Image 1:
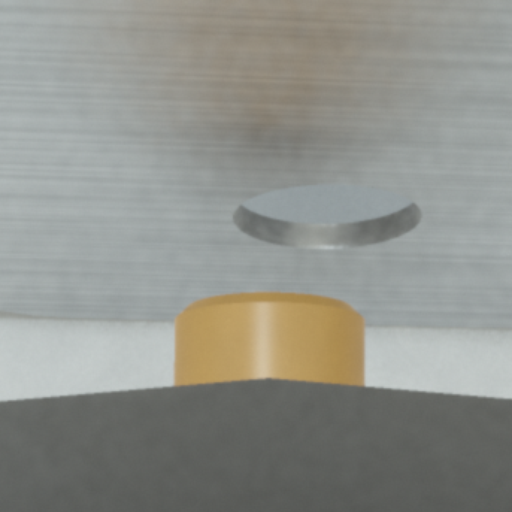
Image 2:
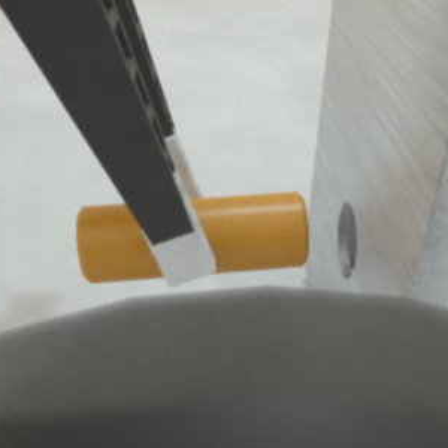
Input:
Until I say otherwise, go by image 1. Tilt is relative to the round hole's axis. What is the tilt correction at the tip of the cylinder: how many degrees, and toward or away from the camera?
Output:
4° away from the camera
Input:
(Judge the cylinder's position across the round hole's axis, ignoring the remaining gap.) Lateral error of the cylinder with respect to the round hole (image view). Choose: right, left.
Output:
Left
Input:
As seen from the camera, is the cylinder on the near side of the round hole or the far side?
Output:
near
